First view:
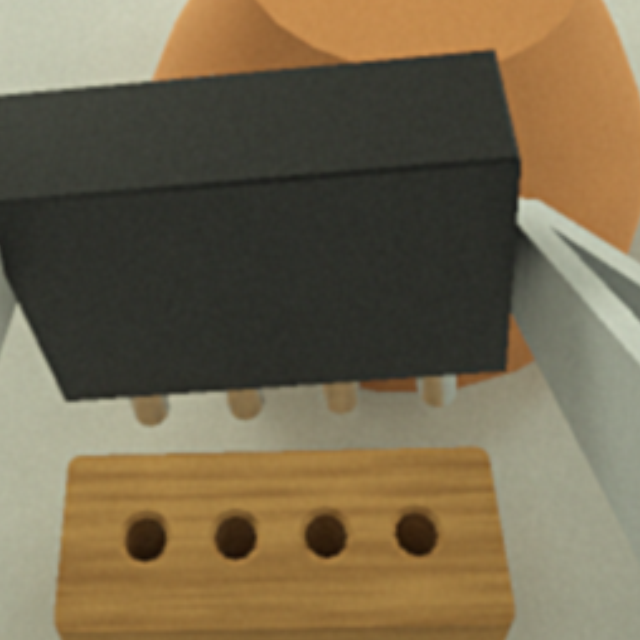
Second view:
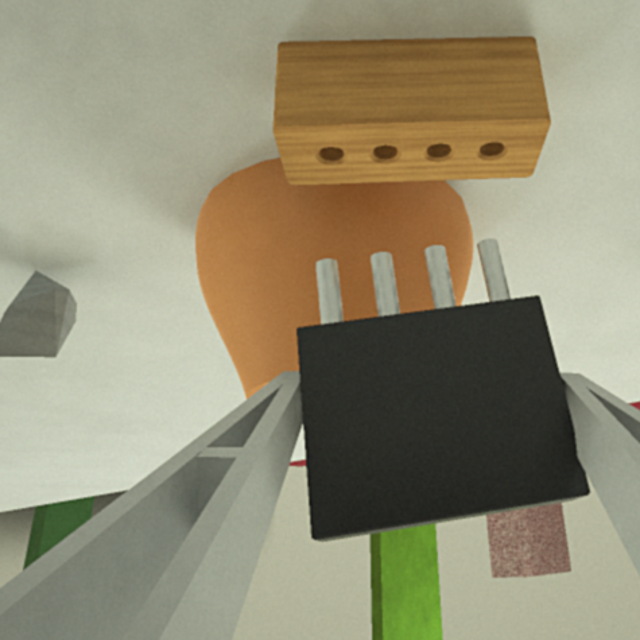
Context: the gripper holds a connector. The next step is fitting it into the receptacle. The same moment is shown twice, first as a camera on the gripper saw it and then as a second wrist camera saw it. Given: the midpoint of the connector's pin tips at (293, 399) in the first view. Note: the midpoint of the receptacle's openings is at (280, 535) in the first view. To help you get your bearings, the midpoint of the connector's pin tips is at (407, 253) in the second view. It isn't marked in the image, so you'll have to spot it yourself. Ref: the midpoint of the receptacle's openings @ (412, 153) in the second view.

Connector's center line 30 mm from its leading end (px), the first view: (252, 186)
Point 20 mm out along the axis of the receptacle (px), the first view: (281, 432)
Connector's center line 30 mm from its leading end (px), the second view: (442, 463)
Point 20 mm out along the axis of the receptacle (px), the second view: (419, 276)
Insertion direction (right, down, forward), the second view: [-0.05, -0.90, 0.44]
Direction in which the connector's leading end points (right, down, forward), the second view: [-0.15, -0.89, 0.43]
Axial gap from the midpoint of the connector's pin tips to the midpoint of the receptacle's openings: 14 mm
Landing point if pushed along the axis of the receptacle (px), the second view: (403, 175)
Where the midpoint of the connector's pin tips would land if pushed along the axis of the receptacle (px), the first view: (291, 469)
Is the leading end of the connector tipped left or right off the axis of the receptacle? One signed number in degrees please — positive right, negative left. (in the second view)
-6
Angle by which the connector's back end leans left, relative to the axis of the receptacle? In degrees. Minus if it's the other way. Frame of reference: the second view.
-6
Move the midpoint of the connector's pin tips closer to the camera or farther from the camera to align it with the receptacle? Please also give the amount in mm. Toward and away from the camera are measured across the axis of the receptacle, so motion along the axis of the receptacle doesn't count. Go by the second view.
Closer, 6 mm
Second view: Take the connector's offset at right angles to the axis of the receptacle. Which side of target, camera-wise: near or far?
Far.
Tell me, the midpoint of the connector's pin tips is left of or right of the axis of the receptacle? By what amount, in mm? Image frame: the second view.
Left, 2 mm
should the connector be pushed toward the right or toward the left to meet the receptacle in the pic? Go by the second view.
toward the right
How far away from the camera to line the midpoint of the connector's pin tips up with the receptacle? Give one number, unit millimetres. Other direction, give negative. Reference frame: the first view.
-6
